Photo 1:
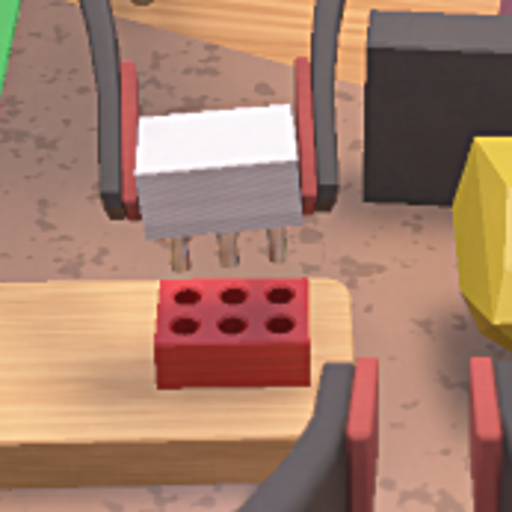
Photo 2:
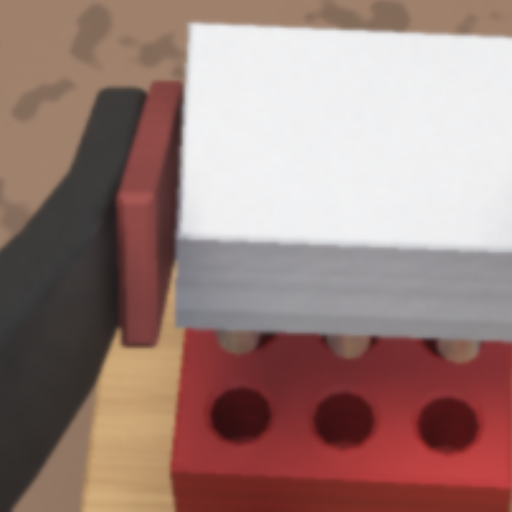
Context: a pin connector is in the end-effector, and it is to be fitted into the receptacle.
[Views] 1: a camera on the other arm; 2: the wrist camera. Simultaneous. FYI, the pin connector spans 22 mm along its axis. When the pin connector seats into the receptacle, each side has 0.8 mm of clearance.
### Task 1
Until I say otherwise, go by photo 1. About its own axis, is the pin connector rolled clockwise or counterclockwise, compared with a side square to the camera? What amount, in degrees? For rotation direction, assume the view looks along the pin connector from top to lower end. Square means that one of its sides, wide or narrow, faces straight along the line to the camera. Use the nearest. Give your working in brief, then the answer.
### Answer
Across its lower end, its midline runs from (174, 254) to (284, 243)
Square to the camera, that would run from (174, 255) to (283, 241)
So it's rolled about 3° clockwise
So: Clockwise, 3 degrees
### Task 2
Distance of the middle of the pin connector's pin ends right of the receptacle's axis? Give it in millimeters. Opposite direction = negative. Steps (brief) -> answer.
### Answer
Lower end at (229, 248), receptacle at (233, 309)
Gap along the axis ≈ 12.7 mm
Pushed straight in, it lands at (231, 308)
Its miss has a component of 1.3 px left
Scale that way ≈ 5.87 px/mm
Offset = 1.3 / 5.87 = 0.2 mm
So: -0.2
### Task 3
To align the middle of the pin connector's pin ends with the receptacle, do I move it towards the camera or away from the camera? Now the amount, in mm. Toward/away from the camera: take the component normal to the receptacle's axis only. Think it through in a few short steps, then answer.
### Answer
Photo 1: lower end at (229, 248), receptacle at (233, 309)
Photo 2: lower end at (348, 290), receptacle at (346, 370)
Let g be the gap along the axis, d the offset away from photo 1's camera, and s the offset to the right in photo 1
s ≈ -0.2 mm
In photo 1 it looks 10.0 mm out along the axis: 0.78 g + 0.62 d = 10.0
In photo 2 it looks 5.8 mm out along the axis: 0.47 g - 0.88 d + 0.01 s = 5.8
Solving: g = 12.7 mm, d = 0.2 mm
So: Towards, 0.2 mm
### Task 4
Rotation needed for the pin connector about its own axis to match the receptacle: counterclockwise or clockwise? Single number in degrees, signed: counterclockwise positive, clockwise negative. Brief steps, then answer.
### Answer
Across its lower end, its midline runs from (174, 254) to (284, 243)
Matched to the receptacle, that would run from (174, 252) to (284, 245)
So it's rolled about 3° counterclockwise
So: -3
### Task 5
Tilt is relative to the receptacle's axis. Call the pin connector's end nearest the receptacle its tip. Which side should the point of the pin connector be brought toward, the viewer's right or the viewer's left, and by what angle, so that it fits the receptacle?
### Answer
The viewer's left, 4°
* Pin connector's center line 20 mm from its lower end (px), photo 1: (216, 146)
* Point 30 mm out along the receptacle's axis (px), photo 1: (227, 161)
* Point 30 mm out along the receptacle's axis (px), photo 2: (344, 161)
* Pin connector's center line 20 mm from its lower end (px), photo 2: (368, 146)
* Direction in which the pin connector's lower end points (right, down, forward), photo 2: [-0.06, 0.62, 0.78]
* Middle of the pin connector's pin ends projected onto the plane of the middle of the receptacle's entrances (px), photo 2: (349, 371)
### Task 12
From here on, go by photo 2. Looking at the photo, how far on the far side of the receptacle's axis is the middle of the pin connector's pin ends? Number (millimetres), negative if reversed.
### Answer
-0.1
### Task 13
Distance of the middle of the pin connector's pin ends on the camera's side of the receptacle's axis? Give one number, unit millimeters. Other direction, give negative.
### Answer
0.1
